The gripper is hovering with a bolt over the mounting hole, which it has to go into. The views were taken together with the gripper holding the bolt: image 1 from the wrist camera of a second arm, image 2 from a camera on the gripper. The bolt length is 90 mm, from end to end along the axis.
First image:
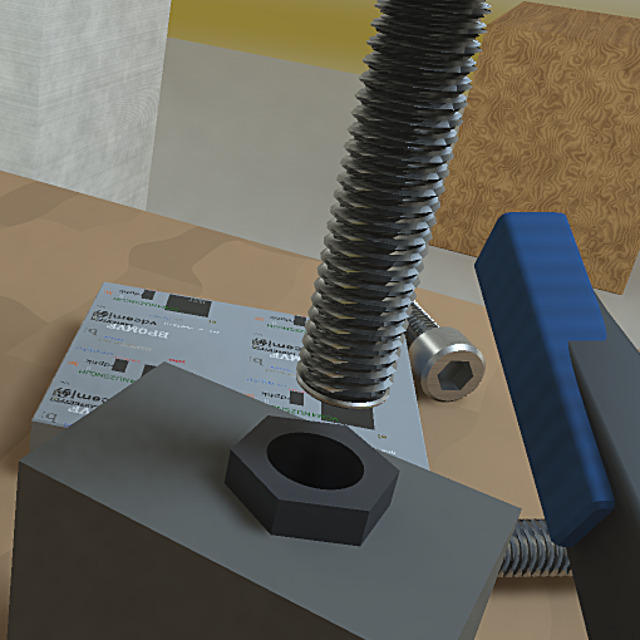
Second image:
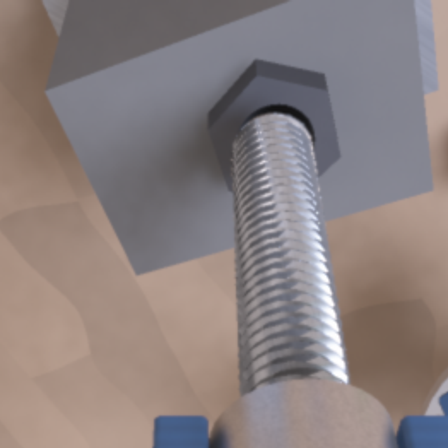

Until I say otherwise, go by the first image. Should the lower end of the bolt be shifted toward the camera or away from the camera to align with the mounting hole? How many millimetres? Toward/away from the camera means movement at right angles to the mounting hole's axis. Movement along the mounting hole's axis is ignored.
Toward, 5.1 mm
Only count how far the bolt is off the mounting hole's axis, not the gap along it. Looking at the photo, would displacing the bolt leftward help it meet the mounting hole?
Yes
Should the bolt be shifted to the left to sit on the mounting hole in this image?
Yes
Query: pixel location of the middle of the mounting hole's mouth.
(315, 459)
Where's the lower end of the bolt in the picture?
(341, 386)
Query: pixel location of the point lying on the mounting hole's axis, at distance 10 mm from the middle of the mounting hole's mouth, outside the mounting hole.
(326, 409)
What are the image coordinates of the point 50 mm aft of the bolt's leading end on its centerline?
(412, 89)
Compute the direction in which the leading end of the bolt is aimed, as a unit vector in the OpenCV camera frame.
[-0.10, 0.89, 0.44]
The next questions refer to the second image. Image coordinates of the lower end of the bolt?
(271, 152)
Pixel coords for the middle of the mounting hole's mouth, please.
(275, 143)
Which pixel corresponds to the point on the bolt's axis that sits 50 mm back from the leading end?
(288, 324)
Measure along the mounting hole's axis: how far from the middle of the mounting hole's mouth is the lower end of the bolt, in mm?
12.2 mm
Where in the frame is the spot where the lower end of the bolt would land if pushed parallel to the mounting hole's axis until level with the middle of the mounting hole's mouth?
(268, 120)
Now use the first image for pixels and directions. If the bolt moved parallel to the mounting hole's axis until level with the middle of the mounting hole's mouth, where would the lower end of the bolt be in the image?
(326, 446)
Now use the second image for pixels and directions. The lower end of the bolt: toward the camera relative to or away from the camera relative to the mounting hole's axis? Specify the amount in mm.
Toward, 5.2 mm
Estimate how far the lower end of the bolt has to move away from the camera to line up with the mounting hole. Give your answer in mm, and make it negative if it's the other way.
5.2
